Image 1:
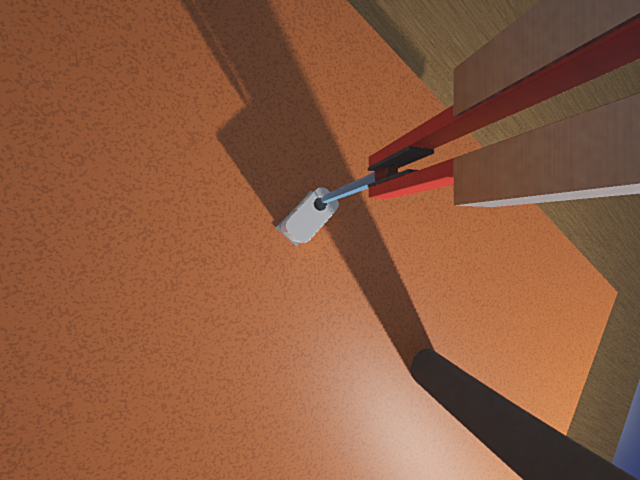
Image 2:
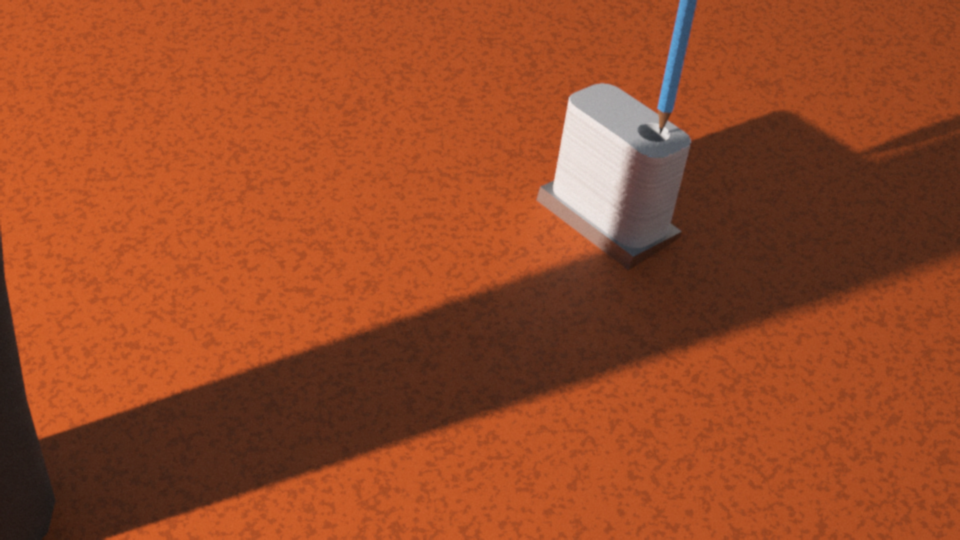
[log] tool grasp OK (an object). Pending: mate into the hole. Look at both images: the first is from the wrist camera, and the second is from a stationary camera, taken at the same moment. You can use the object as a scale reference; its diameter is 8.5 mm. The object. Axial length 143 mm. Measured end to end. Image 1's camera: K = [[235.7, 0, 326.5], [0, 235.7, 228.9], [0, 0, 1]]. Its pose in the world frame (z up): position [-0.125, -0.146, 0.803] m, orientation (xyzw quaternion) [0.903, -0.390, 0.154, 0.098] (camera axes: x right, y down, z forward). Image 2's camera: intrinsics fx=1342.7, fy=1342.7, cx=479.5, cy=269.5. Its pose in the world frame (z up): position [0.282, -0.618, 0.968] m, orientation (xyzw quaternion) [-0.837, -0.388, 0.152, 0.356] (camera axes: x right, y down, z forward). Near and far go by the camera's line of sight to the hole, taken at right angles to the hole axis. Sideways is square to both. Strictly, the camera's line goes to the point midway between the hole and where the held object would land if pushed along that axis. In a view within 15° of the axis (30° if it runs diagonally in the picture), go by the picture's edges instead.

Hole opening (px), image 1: (320, 203)
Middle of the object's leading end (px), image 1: (320, 200)
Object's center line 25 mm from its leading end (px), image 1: (327, 198)
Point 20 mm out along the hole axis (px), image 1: (325, 201)
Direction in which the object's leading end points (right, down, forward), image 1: [-0.31, 0.00, 0.95]
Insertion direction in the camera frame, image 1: [-0.28, 0.02, 0.96]
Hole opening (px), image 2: (653, 132)
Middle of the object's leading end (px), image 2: (660, 133)
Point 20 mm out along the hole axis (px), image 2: (661, 98)
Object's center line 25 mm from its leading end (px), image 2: (669, 91)
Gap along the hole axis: 0 mm
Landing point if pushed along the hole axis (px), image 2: (660, 133)
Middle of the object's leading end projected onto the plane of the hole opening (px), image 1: (320, 200)
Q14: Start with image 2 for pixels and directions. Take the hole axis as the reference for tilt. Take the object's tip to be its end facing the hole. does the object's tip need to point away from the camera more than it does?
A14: no
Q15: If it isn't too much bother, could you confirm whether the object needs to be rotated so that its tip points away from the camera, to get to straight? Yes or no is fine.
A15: No
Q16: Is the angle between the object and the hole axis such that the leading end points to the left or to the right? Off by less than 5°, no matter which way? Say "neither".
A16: neither
